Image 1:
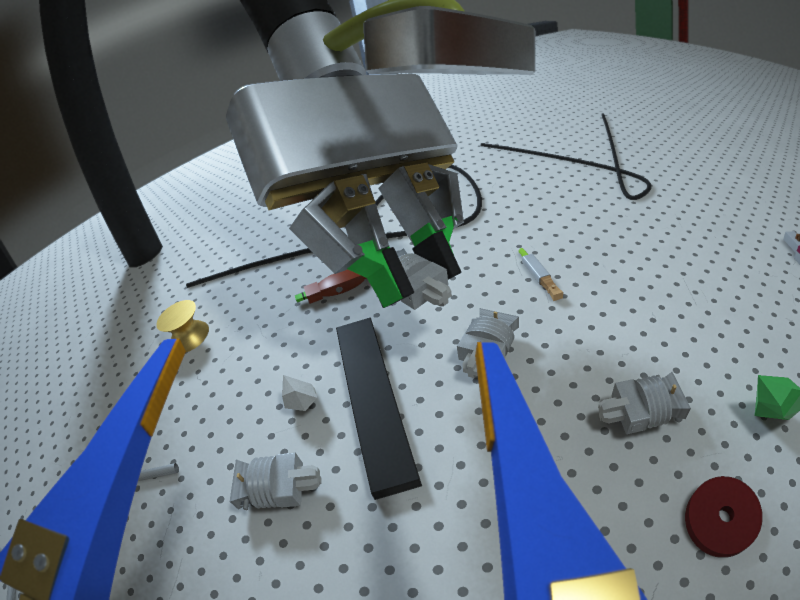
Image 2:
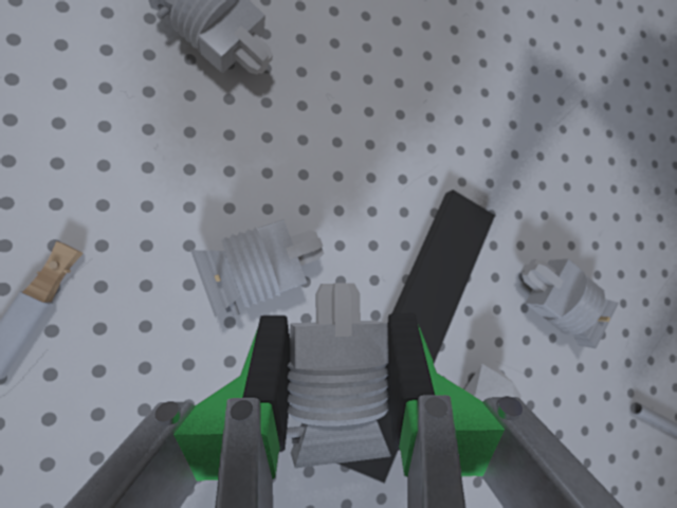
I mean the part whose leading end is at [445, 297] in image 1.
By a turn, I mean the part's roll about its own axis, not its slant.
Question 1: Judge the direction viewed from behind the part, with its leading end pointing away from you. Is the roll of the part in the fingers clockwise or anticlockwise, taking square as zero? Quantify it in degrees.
14° clockwise

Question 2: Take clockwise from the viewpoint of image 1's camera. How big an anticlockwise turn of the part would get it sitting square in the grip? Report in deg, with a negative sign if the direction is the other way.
-14

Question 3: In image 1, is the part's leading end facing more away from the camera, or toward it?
Toward

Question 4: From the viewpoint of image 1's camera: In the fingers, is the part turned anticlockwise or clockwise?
Anticlockwise
